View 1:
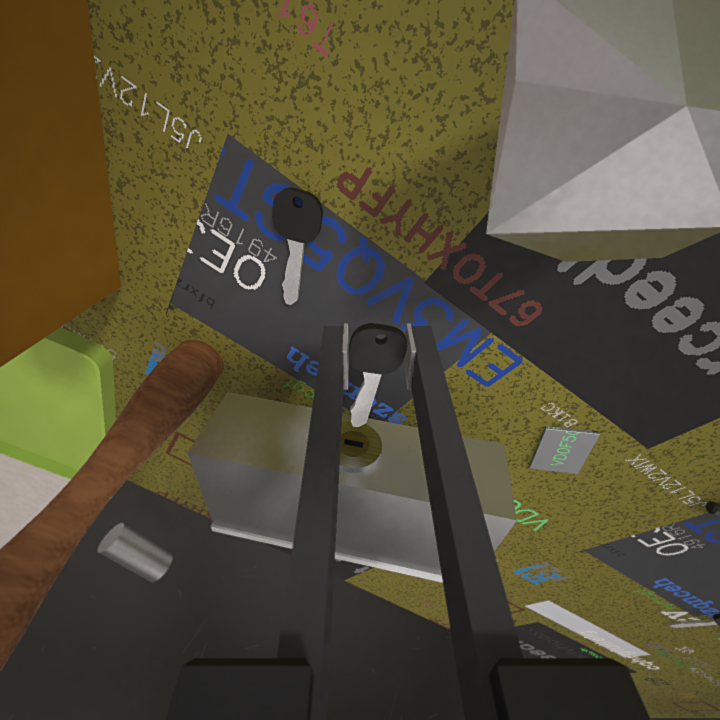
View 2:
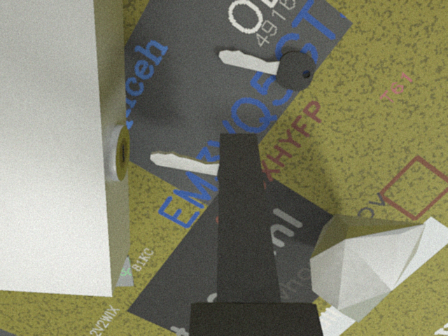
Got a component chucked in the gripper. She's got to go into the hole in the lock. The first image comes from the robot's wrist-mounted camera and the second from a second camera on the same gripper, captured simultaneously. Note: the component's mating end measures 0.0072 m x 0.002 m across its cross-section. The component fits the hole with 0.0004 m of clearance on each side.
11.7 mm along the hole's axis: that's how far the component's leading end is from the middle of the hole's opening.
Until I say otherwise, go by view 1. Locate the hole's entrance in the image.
(353, 443)

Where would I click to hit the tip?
(355, 424)

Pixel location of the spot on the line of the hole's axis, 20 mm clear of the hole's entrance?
(357, 410)

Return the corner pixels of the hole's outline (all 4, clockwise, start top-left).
(344, 438), (363, 442), (362, 448), (343, 444)

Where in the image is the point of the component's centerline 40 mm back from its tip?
(378, 345)

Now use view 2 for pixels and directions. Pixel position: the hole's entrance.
(123, 153)

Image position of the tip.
(151, 155)

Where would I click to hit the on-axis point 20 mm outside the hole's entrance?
(170, 157)

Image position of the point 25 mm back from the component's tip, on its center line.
(208, 166)

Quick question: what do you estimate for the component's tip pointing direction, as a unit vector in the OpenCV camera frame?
[-0.98, -0.18, -0.09]

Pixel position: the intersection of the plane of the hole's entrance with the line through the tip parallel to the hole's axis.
(123, 153)

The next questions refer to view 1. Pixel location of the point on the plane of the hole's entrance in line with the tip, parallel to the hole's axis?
(353, 443)

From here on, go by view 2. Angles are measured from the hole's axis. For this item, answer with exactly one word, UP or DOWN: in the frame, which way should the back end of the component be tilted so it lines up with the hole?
UP

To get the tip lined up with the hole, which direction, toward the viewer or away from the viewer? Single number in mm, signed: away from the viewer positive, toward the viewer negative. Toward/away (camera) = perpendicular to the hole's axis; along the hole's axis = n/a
0.0

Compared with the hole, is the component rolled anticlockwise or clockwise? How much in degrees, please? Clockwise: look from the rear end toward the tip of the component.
anticlockwise, 10°
